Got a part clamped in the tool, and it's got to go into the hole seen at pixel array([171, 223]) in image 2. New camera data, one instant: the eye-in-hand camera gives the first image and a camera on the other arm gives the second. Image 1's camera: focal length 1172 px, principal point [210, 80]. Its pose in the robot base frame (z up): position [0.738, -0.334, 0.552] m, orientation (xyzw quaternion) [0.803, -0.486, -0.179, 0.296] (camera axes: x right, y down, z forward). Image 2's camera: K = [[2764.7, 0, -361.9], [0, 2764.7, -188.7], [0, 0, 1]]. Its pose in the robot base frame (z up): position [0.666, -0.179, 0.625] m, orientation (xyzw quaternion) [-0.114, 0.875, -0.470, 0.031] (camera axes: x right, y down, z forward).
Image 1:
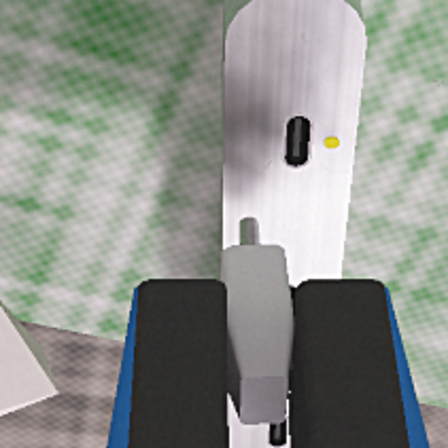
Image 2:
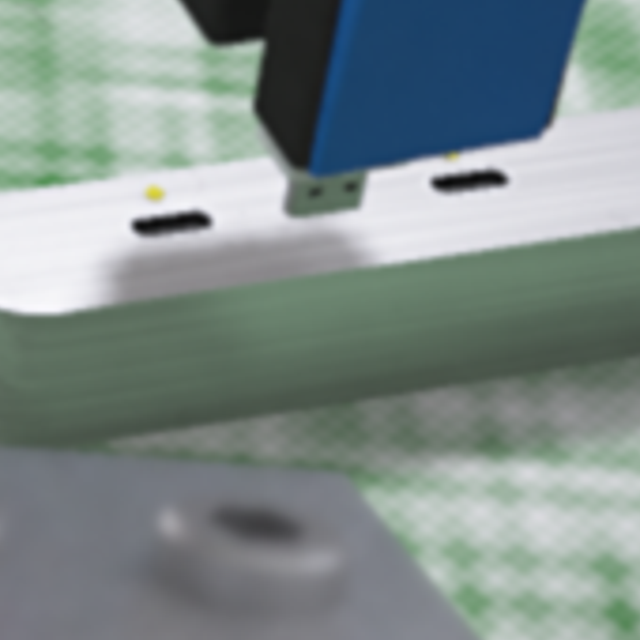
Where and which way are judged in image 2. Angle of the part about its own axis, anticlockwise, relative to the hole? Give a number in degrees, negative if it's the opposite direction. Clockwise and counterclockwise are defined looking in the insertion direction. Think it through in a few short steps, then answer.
Across its leading end, its midline runs from [282, 214] to [359, 203]
Matched to the hole, that would run from [282, 214] to [359, 203]
So it's rolled about 0°
Answer: 0
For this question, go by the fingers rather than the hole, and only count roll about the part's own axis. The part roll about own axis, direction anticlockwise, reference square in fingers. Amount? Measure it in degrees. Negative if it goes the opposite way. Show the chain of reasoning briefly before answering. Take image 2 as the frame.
Across its leading end, its midline runs from [282, 214] to [359, 203]
Square in the fingers, that would run from [282, 214] to [360, 203]
So it's rolled about 0°
Answer: 0
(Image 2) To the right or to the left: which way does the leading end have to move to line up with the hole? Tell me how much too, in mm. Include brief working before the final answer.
Leading end at [321, 208], hole at [171, 223]
Gap along the axis ≈ 5.3 mm
Pushed straight in, it lands at [310, 249]
Its miss has a component of 141.6 px to the right
Scale that way ≈ 10.57 px/mm
Offset = 141.6 / 10.57 = 13.4 mm
Answer: Left, 13.4 mm
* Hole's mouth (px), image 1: [297, 141]
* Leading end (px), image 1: [248, 236]
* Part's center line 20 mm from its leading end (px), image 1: [260, 364]
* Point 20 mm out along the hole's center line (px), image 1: [307, 262]
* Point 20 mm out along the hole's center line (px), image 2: [205, 64]
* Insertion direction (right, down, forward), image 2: [-0.05, 0.83, 0.56]
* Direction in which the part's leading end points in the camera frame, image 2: [-0.04, 0.85, 0.52]
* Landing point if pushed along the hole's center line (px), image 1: [247, 206]
